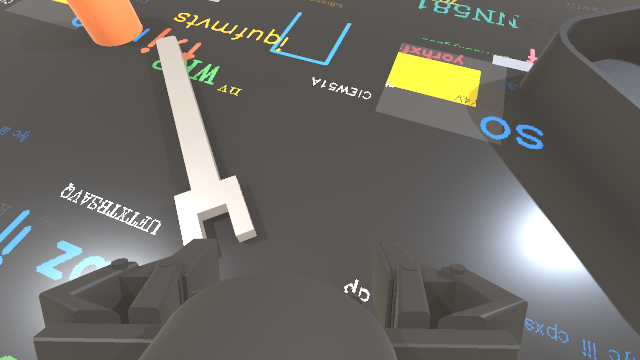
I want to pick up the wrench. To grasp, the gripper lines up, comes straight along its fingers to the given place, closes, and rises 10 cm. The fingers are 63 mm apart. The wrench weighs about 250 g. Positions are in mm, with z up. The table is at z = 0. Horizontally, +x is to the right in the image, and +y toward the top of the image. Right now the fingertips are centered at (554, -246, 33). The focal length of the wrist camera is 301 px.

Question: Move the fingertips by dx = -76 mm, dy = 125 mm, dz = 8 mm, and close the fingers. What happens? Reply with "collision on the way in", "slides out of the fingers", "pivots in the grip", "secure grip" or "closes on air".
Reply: closes on air

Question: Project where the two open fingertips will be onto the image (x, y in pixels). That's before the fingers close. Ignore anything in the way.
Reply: (128, 56) and (230, 57)

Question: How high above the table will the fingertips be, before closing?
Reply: 40 mm
